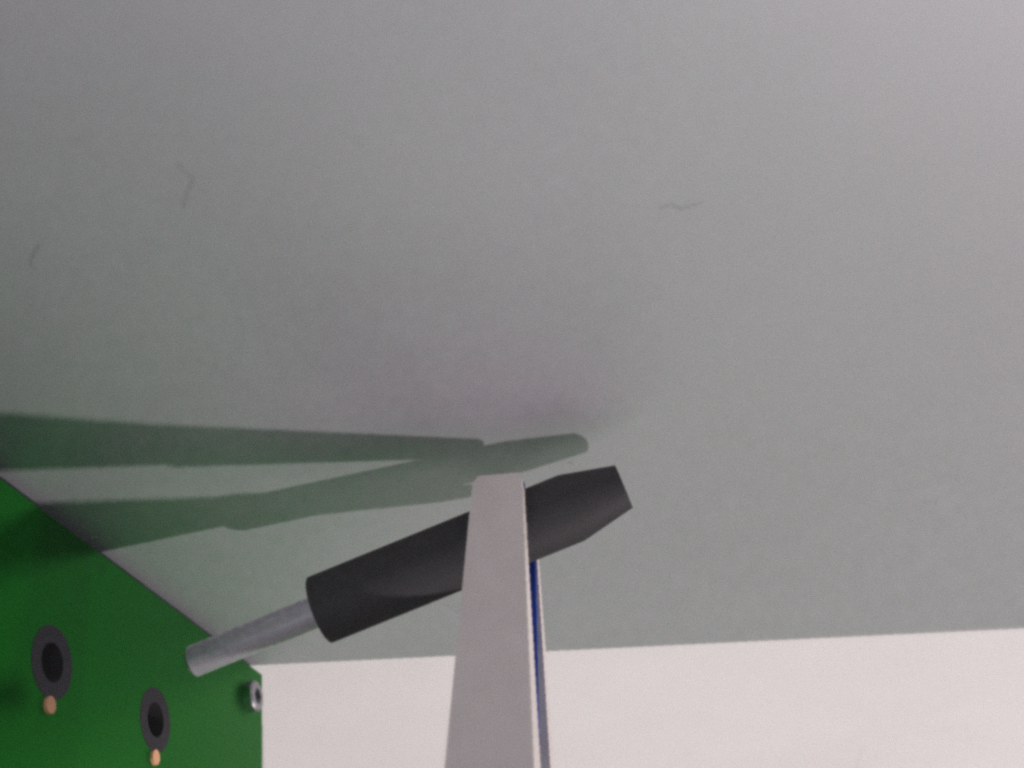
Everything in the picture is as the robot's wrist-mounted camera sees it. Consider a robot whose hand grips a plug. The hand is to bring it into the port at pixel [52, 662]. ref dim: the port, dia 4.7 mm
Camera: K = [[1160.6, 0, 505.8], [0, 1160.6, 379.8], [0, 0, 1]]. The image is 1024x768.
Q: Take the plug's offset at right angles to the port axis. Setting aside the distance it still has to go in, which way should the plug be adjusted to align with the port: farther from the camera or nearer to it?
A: Nearer
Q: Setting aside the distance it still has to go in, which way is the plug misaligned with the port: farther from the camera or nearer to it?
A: Farther
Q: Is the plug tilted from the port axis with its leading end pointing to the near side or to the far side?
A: near side
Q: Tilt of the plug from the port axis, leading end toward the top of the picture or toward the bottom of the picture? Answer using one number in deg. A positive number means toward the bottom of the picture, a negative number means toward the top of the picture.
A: +11
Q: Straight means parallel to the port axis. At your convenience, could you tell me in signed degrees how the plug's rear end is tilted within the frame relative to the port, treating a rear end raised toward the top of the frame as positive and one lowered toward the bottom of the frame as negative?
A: +11°
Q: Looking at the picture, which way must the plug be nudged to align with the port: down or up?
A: Up
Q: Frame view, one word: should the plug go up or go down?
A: up
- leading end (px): (189, 662)
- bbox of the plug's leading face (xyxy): [183, 652, 194, 673]
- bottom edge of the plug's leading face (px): (192, 673)
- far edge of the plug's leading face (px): (193, 662)
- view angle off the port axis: 60°
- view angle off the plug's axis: 69°
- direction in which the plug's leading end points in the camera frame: [-0.92, 0.38, 0.04]
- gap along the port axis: 11.9 mm
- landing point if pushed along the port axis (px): (101, 680)
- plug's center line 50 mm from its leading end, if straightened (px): (578, 586)
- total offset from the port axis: 11.4 mm
